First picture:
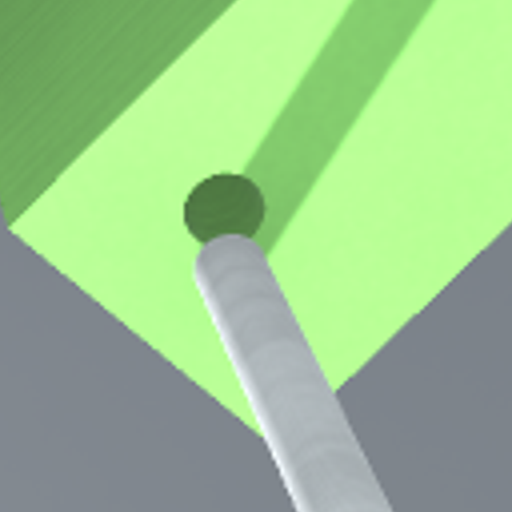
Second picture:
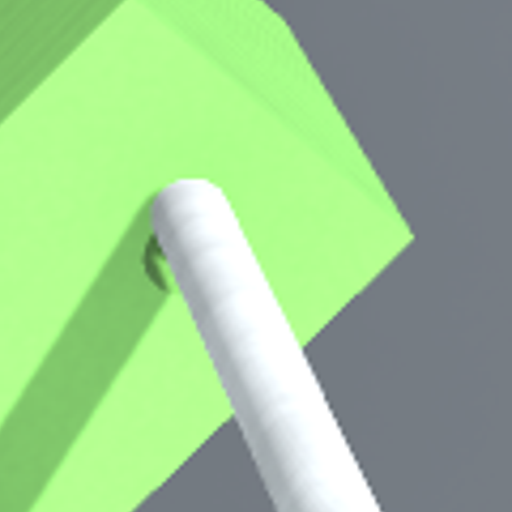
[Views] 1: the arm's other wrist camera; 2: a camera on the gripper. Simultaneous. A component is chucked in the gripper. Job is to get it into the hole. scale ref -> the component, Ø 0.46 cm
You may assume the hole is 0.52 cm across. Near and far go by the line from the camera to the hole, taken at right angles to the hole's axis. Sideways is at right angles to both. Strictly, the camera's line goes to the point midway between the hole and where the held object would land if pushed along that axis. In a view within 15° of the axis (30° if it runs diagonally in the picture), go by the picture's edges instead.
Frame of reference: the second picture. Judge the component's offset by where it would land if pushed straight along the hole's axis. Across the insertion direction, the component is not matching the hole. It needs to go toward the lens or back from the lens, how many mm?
Back from the lens, 3.1 mm.

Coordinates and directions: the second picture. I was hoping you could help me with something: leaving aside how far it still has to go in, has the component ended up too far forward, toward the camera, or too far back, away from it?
forward

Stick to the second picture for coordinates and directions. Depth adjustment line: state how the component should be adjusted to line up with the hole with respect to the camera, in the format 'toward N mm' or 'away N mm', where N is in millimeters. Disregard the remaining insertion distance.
away 3.1 mm
